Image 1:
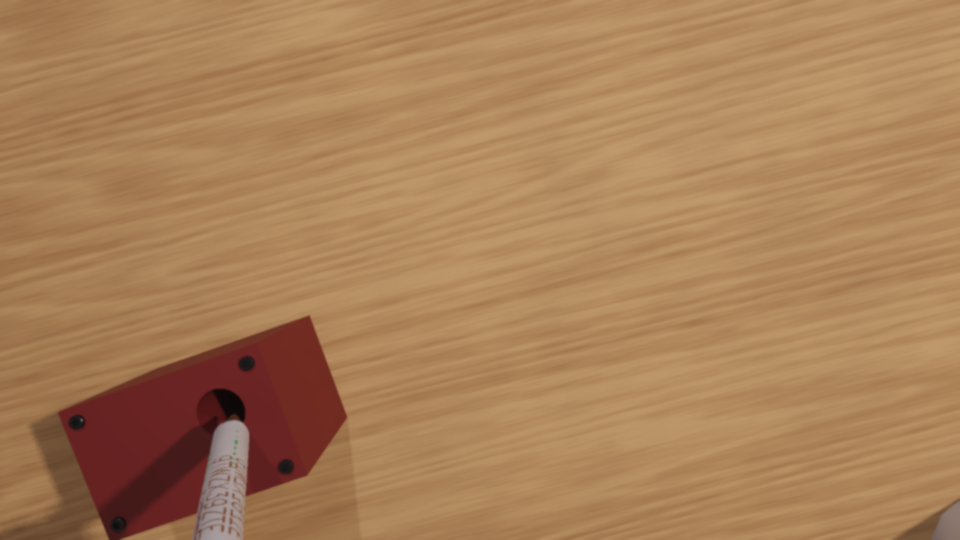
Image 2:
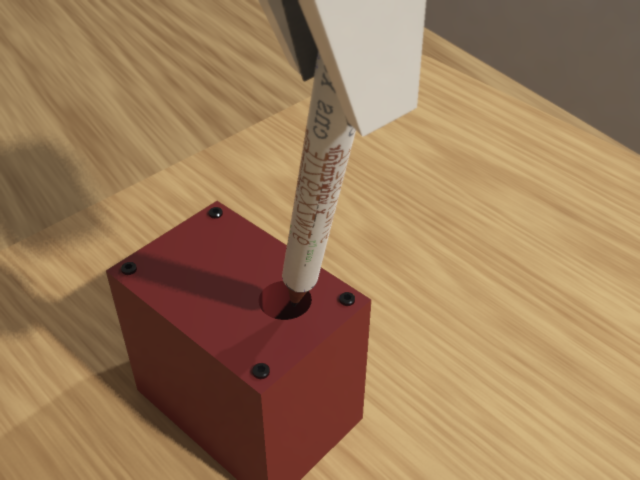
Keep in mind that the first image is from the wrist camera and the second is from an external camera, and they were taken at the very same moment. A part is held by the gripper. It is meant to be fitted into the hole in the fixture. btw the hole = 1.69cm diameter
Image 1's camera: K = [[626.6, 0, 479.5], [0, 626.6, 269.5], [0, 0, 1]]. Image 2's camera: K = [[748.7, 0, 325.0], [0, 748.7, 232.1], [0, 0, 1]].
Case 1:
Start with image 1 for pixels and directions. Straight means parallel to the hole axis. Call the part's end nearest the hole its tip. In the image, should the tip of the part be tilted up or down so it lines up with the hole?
down
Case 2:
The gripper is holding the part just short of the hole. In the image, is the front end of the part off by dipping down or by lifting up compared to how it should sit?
up
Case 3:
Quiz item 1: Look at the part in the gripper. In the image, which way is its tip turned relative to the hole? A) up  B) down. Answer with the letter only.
A
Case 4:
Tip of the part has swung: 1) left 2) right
1
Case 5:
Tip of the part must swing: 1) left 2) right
2
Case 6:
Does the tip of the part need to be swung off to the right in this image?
Yes.
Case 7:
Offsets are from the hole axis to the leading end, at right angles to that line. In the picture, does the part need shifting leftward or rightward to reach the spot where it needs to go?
It needs shifting leftward.
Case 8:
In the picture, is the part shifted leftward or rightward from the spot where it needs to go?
It's shifted rightward.
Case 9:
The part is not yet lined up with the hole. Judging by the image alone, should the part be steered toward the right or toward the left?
Toward the left
